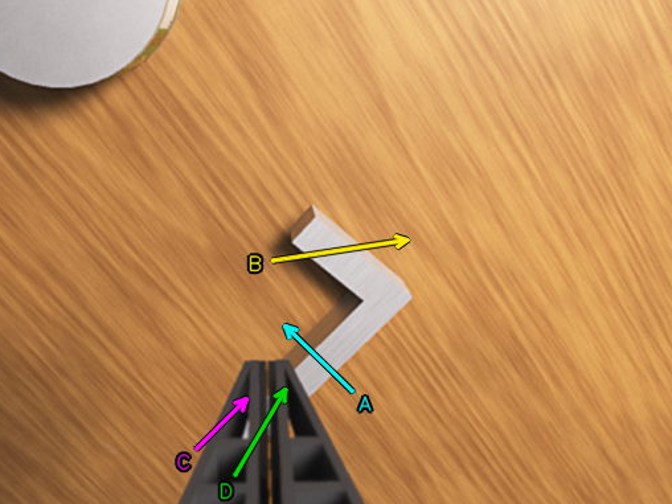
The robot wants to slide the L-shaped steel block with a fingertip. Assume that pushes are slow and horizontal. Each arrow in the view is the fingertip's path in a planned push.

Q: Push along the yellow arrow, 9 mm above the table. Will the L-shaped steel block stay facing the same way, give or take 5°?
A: No
